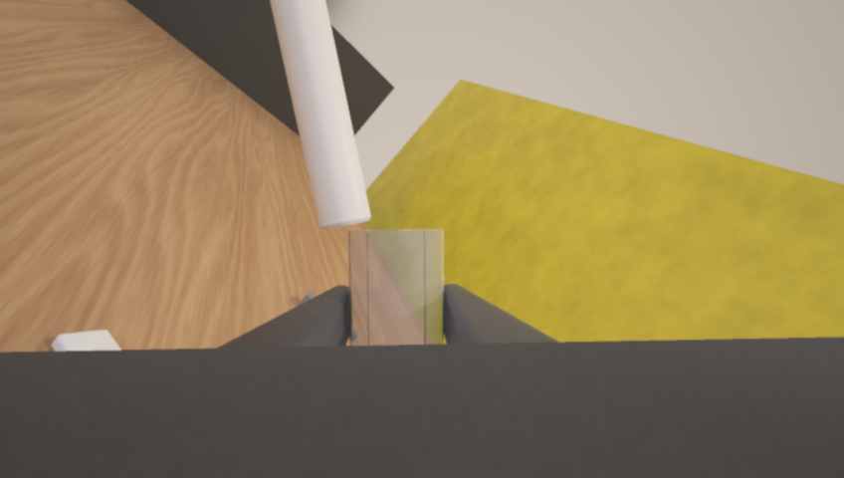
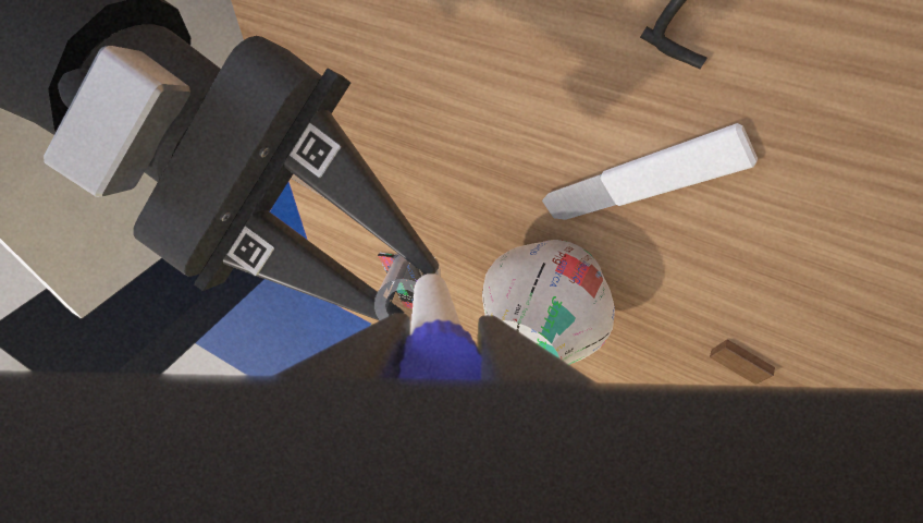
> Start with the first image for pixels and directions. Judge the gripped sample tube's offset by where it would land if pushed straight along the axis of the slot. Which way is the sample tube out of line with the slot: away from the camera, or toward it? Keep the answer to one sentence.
It is out of line away from the camera.
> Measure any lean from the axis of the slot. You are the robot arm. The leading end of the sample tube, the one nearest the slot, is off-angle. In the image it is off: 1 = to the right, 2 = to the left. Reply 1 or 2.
1
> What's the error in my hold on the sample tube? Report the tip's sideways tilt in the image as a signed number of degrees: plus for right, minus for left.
11°
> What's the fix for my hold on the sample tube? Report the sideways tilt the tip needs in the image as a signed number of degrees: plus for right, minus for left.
-11°
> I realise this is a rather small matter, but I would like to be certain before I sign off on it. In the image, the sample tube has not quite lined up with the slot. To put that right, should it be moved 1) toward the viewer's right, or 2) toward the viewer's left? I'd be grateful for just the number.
1
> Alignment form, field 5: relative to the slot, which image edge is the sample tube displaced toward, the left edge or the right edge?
Left edge
